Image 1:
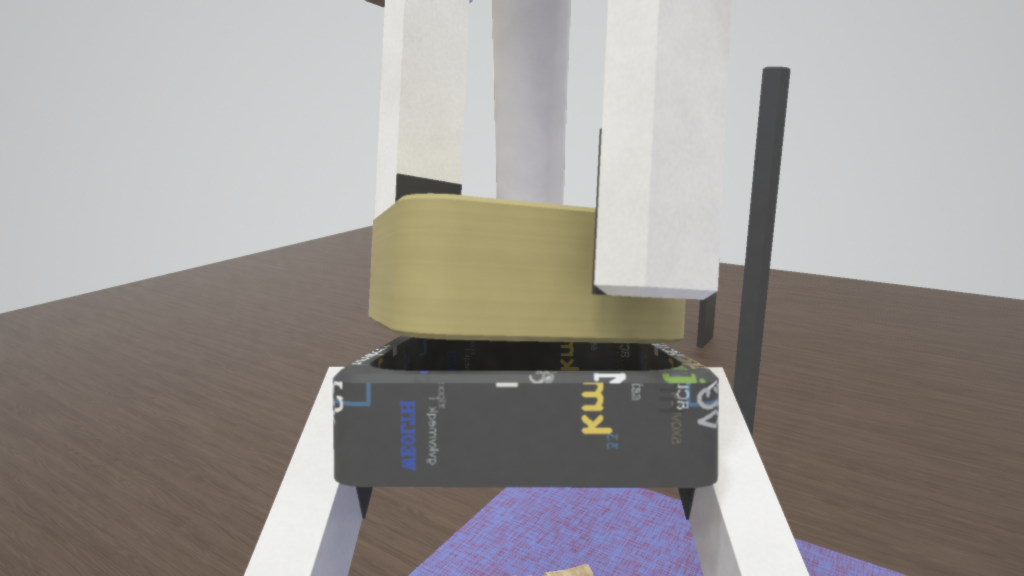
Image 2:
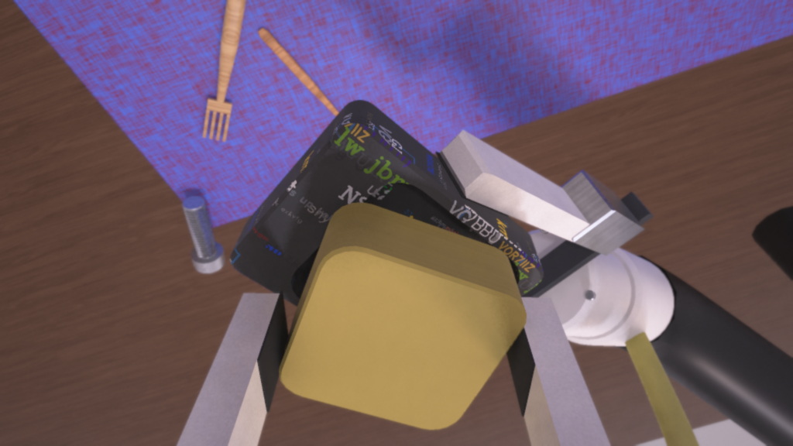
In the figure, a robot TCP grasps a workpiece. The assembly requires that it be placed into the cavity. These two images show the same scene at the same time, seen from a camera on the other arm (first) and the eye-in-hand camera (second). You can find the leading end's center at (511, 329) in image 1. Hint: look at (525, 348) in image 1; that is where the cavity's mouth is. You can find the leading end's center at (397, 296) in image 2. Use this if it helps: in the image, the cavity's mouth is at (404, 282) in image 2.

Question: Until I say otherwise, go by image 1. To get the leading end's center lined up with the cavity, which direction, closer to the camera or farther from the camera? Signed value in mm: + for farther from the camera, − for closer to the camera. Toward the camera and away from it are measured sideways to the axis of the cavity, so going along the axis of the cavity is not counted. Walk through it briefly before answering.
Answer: Image 1: leading end at (511, 329), cavity at (525, 348)
Image 2: leading end at (397, 296), cavity at (404, 282)
Let g be the gap along the axis, d the offset away from image 1's camera, and s the offset to the right in image 1
s ≈ -3.0 mm
In image 1 it looks 4.3 mm out along the axis: 0.99 g + 0.13 d = 4.3
In image 2 it looks -2.0 mm across the axis (right is positive): -0.76 d + 0.65 s = -2.0
Solving: g = 4.3 mm, d = 0.1 mm
Final answer: -0.1
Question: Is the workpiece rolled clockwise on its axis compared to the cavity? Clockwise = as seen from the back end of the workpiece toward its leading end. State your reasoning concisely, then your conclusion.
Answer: Across its leading end, its midline runs from (382, 326) to (625, 332)
Matched to the cavity, that would run from (384, 323) to (639, 335)
So it's rolled about 20° counterclockwise
Final answer: No
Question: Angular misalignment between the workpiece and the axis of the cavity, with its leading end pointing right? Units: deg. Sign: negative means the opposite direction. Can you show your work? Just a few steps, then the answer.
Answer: Leading end at (511, 329)
20 mm back along its center line: (515, 239)
If it were straight, that would be at (511, 238)
The difference has a component of 4.6 px right
At about 4.53 px/mm, that's 4.6 / 4.53 = 1.0 mm
Its back end leans asin(1.0 / 20) = 3° that way, so its leading end points left
Final answer: -3
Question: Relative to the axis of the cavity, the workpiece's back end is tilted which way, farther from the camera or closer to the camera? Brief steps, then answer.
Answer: If it were straight, the workpiece would be seen about 84° from end-on
It's seen about 86° from end-on
Its back end leans 86 - 84 = 2° farther from the camera, so its leading end points closer to the camera
Final answer: Farther
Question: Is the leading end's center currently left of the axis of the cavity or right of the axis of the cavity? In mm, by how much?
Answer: 3.0 mm left
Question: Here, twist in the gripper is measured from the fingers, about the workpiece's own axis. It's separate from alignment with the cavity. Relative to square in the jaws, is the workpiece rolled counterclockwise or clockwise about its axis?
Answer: Clockwise
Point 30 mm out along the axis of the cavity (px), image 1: (524, 212)
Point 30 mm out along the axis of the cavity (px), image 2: (403, 353)
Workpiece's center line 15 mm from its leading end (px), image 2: (397, 328)
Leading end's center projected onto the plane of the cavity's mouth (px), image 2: (398, 287)
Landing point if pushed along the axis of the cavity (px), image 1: (511, 348)
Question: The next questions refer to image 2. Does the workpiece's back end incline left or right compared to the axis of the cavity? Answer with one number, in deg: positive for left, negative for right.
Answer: 0
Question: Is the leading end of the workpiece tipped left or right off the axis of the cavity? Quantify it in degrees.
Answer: 0°
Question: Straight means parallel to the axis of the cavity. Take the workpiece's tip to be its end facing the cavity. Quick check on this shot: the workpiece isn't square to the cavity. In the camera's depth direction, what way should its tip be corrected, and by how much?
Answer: Toward the camera, 3°
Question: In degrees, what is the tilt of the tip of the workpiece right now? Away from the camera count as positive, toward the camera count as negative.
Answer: +3°
